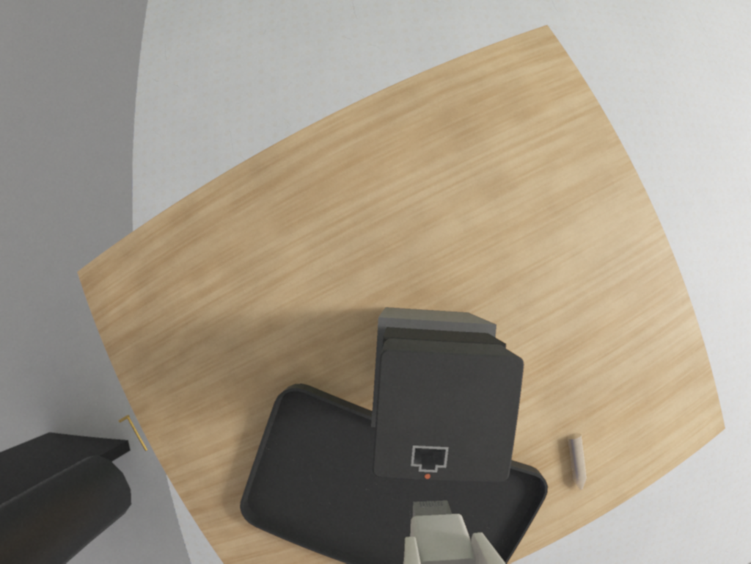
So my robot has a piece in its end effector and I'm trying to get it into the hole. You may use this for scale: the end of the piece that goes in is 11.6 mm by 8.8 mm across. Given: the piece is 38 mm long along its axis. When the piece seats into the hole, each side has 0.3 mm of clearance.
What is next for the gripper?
Swing the piece's back end 3 deg to the left, pivoting on its leading end. Twist it 4 deg clockwise, as seen from its back end. Move the piece 0.24 cm to the right and 0.83 cm nearer to the camera. Then slide it straight in.
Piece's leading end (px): (429, 509)
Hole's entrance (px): (429, 456)
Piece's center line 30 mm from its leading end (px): (442, 560)
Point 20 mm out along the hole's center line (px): (432, 478)
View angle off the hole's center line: 23 deg
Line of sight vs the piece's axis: 31 deg
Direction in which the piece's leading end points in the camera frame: [0.00, 0.00, 1.00]
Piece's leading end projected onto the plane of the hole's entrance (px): (426, 476)
